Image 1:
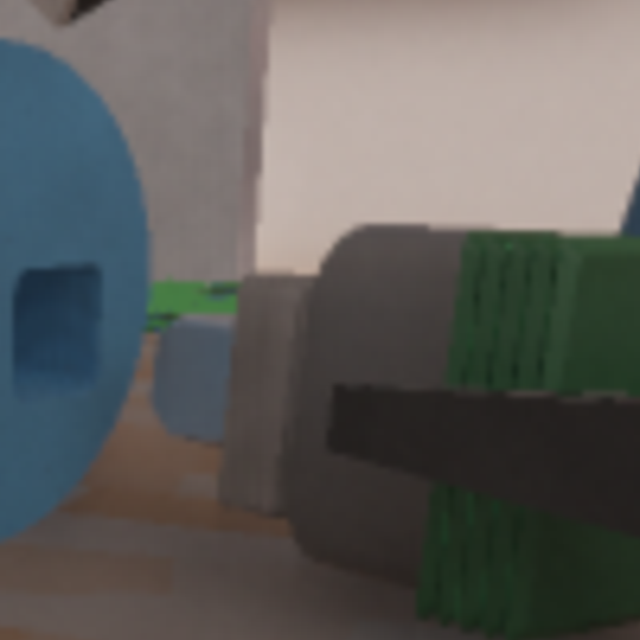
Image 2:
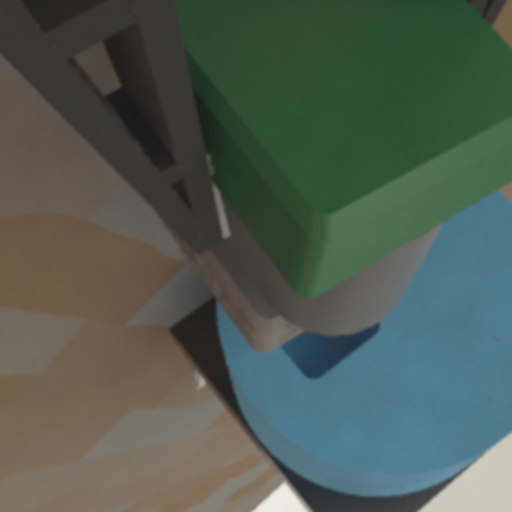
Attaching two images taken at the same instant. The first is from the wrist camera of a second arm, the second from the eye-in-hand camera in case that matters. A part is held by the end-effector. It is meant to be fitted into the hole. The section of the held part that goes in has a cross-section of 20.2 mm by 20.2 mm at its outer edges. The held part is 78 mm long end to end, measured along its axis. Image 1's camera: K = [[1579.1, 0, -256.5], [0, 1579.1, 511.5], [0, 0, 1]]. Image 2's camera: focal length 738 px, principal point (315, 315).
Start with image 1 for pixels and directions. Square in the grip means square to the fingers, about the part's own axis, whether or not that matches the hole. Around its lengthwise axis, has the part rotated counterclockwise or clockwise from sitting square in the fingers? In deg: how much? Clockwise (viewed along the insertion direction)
0 degrees
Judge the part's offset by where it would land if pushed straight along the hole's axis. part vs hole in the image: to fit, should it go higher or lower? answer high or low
high
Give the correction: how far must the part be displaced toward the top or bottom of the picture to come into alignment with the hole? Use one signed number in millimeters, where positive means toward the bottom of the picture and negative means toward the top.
-3.7 mm
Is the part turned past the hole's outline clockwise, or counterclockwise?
clockwise
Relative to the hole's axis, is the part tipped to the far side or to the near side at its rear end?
Near side
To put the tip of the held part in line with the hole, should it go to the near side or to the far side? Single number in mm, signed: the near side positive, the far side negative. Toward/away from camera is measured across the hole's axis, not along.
10.7
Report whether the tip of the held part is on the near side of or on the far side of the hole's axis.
Far side
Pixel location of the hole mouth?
(57, 332)
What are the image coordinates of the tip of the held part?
(180, 369)
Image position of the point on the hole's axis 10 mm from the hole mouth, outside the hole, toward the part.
(103, 338)
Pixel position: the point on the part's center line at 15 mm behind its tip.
(248, 380)
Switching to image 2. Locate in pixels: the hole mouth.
(318, 319)
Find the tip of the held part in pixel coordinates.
(270, 297)
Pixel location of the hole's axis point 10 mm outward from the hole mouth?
(320, 304)
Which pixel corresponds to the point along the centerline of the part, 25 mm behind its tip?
(281, 238)
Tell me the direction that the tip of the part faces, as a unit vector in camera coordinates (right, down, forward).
[-0.13, 0.42, 0.90]
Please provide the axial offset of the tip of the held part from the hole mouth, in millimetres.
18.8
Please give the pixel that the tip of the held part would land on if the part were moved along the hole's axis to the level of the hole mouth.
(272, 326)
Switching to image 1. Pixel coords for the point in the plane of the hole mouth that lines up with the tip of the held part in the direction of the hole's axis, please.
(93, 358)
